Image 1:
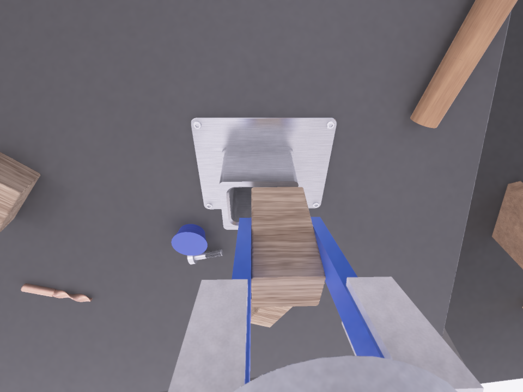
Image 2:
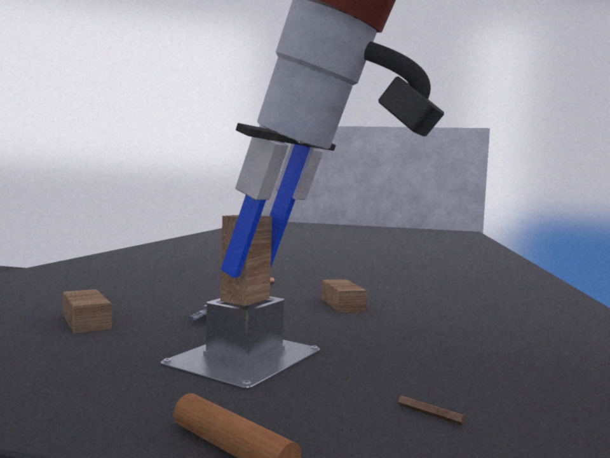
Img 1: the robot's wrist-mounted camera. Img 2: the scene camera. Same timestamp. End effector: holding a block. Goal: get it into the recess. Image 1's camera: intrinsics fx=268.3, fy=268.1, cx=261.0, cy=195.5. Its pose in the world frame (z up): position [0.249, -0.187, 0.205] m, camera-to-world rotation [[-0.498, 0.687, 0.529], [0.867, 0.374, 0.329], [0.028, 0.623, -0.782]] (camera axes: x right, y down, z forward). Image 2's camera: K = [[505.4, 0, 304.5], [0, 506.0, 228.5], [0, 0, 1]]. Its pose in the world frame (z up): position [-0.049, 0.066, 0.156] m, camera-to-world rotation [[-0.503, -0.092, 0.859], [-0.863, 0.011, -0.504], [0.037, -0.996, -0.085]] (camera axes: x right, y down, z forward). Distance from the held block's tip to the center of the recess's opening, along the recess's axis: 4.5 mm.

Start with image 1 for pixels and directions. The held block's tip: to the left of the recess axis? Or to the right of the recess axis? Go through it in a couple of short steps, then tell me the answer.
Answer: Tip at (276, 202), recess at (258, 207)
Gap along the axis ≈ 4.5 mm
Pushed straight in, it lands at (276, 198)
Its miss has a component of 18.0 px to the right
Scale that way ≈ 1.33 px/mm
Offset = 18.0 / 1.33 = 13.5 mm
Answer: right

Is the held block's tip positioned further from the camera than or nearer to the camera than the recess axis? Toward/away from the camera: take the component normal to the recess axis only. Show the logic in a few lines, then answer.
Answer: Image 1: tip at (276, 202), recess at (258, 207)
Image 2: tip at (245, 299), recess at (246, 300)
Let g be the gap along the axis, d the offset away from image 1's camera, and s the offset to the right in image 1
s ≈ 13.6 mm
In image 1 it looks -3.2 mm out along the axis: 0.66 g + 0.75 d - 0.04 s = -3.2
In image 2 it looks 0.9 mm out along the axis: 0.97 g + 0.12 d - 0.19 s = 0.9
Solving: g = 4.5 mm, d = -7.5 mm
Answer: nearer

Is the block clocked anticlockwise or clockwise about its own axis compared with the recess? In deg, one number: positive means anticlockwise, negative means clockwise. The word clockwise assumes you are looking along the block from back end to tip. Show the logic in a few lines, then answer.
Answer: Across its tip, its midline runs from (251, 202) to (301, 201)
Matched to the recess, that would run from (251, 202) to (301, 201)
So it's rolled about 0°
Answer: 0

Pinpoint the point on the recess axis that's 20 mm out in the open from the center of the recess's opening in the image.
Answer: (259, 225)

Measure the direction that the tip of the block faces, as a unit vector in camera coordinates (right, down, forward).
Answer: [-0.03, -0.62, 0.78]

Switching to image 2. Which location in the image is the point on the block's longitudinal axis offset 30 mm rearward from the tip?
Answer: (246, 265)

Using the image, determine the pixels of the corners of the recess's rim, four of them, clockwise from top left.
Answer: (215, 302), (245, 294), (276, 299), (247, 308)

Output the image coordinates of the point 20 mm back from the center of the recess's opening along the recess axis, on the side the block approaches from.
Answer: (247, 278)

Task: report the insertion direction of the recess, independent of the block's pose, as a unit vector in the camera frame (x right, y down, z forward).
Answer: [-0.04, 1.00, 0.08]

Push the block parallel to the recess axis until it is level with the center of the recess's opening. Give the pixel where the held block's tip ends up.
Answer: (245, 304)
